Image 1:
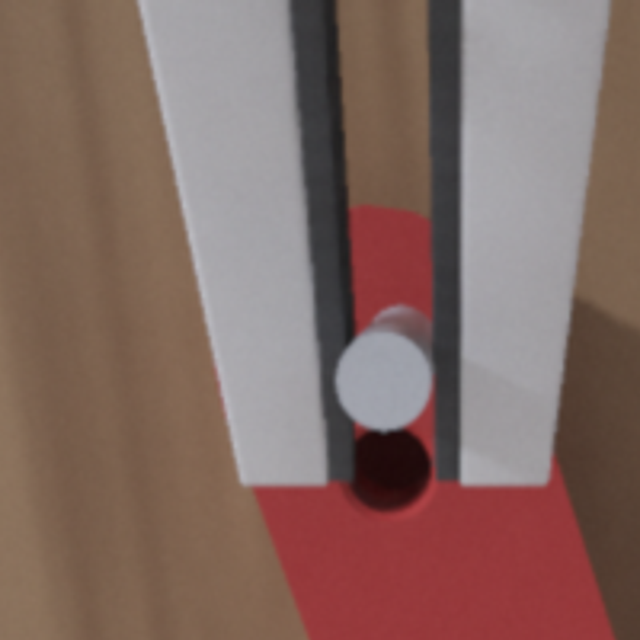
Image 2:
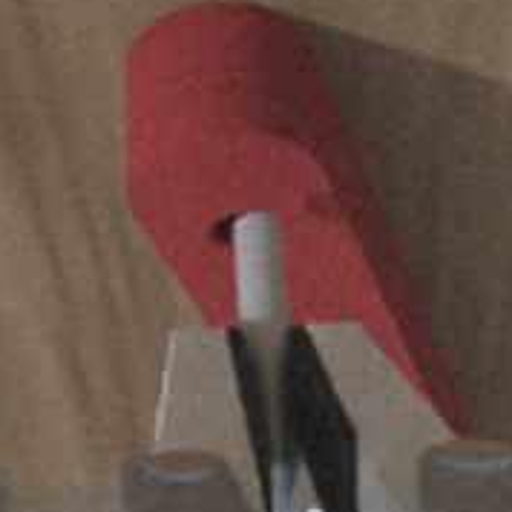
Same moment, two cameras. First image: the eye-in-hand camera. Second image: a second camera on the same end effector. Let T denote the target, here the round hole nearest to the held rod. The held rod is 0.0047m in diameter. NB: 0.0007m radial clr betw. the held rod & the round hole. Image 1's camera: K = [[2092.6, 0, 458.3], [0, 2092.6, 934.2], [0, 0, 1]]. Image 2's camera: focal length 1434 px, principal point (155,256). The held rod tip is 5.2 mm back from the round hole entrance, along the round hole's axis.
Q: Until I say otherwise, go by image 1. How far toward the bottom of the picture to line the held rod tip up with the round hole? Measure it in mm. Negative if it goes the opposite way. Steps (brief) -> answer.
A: Tip at (401,343), round hole at (388,470)
Gap along the axis ≈ 5.2 mm
Pushed straight in, it lands at (403,339)
Its miss has a component of 131.1 px toward the top of the picture
Scale that way ≈ 14.9 px/mm
Offset = 131.1 / 14.9 = 8.8 mm
Final answer: 8.8

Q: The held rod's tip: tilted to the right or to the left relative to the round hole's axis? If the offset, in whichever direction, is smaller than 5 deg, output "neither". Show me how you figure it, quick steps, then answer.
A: Tip at (401,343)
30 mm back along its center line: (387,374)
If it were straight, that would be at (387,374)
The difference has a component of 0.0 px to the right
At about 19.08 px/mm, that's 0.0 / 19.08 = 0.0 mm
Its tail end leans asin(0.0 / 30) = 0° that way
Final answer: neither

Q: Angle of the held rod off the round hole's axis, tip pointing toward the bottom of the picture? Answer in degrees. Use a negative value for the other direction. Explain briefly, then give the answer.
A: Tip at (401,343)
30 mm back along its center line: (387,374)
If it were straight, that would be at (387,374)
The difference has a component of 0.0 px toward the bottom of the picture
At about 19.71 px/mm, that's 0.0 / 19.71 = 0.0 mm
Its tail end leans asin(0.0 / 30) = 0° that way
Final answer: 0

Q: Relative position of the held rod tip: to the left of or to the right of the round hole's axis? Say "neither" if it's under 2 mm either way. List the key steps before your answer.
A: Tip at (401,343), round hole at (388,470)
Gap along the axis ≈ 5.2 mm
Pushed straight in, it lands at (403,339)
Its miss has a component of 16.3 px to the right
Scale that way ≈ 14.49 px/mm
Offset = 16.3 / 14.49 = 1.1 mm
Final answer: neither
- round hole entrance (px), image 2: (240,233)
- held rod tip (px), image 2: (257,226)
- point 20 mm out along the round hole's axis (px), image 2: (252,398)
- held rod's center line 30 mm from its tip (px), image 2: (279,502)
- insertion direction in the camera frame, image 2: [-0.03, -0.83, 0.55]
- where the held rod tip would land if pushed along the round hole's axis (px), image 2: (253,184)
